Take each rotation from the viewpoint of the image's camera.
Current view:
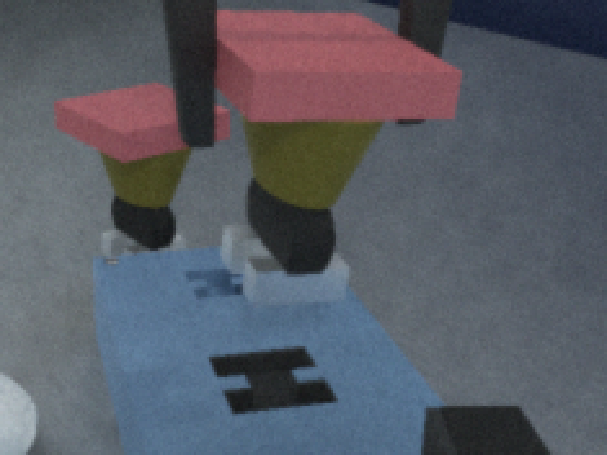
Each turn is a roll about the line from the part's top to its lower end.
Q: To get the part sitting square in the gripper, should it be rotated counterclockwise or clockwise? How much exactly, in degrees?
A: 1° counterclockwise
